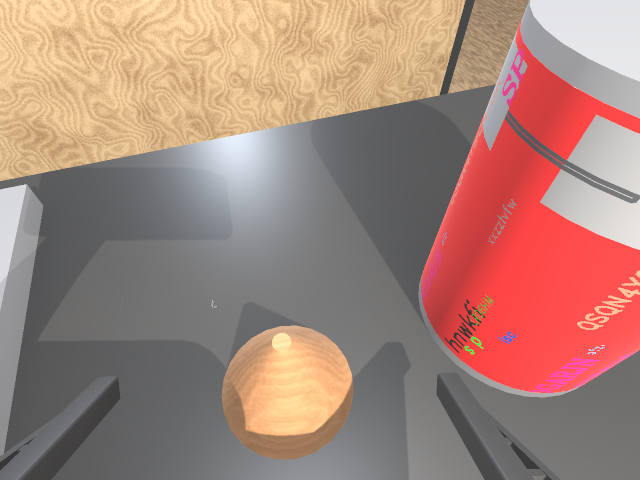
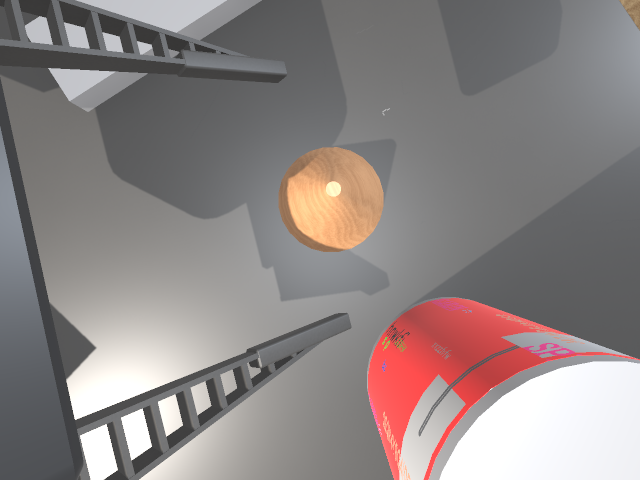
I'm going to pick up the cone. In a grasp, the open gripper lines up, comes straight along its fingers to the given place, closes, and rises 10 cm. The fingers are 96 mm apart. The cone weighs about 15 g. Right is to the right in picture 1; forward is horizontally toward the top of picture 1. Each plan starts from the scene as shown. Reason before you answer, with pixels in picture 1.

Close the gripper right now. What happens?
Open fingertips: [120, 387] and [436, 383]
Their height above the table: 23 mm
Way in: clear.
The fingers overlap it by 3 mm from their tips.
They meet a corner or a slope.
That's too steep for friction to hold.
Answer: It slips out as the fingers close.

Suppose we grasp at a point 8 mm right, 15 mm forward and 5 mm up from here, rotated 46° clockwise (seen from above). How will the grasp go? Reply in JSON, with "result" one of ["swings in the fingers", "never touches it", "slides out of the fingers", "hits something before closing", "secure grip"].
Open fingertips: [217, 251] and [433, 454]
Their height above the table: 28 mm
Way in: clear.
The fingers overlap it by 15 mm from their tips.
They meet a corner or a slope.
That's too steep for friction to hold.
Answer: {"result": "slides out of the fingers"}
